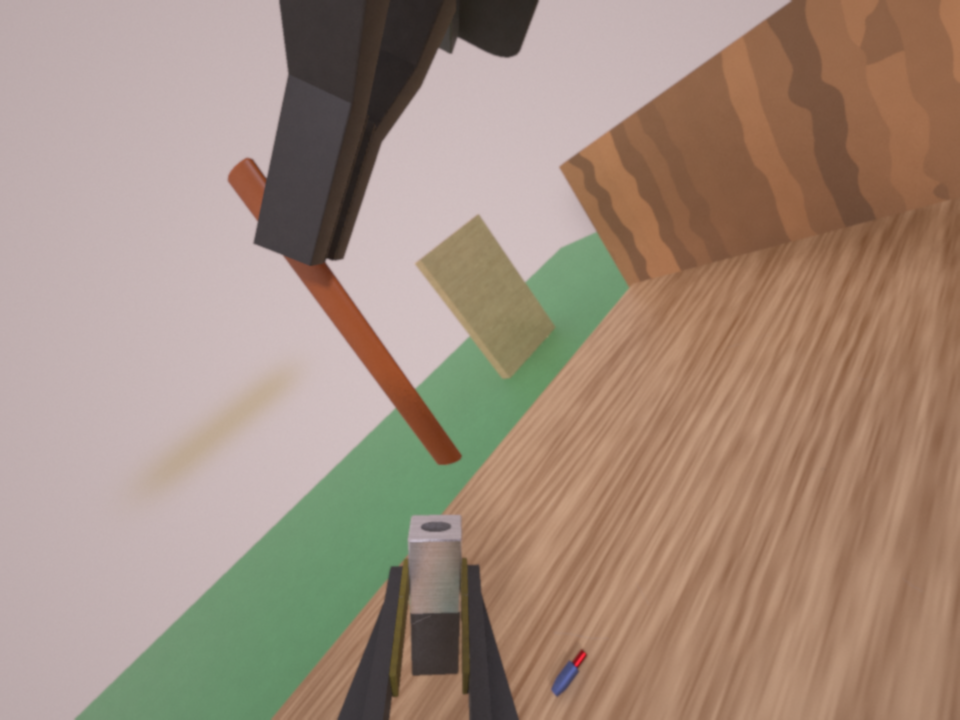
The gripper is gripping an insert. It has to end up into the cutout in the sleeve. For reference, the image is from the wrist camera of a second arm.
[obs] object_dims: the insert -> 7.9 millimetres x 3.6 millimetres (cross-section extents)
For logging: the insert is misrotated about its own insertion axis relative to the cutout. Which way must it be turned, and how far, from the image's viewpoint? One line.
counterclockwise 27.4 degrees
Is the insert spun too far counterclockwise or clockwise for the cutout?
Clockwise
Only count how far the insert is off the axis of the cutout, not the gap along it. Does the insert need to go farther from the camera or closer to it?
Farther from the camera, by 3.3 mm.
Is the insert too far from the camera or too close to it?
Too close to the camera, by 3.3 mm.
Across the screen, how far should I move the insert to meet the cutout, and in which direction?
3.5 mm to the left
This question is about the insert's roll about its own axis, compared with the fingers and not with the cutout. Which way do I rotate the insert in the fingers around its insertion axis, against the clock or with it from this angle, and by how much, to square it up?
Against the clock, 28.5°
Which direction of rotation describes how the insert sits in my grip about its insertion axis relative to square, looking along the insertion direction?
Clockwise
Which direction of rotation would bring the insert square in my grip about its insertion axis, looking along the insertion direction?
Counterclockwise
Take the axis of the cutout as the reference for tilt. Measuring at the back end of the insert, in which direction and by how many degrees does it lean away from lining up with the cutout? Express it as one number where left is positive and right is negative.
+32.0°
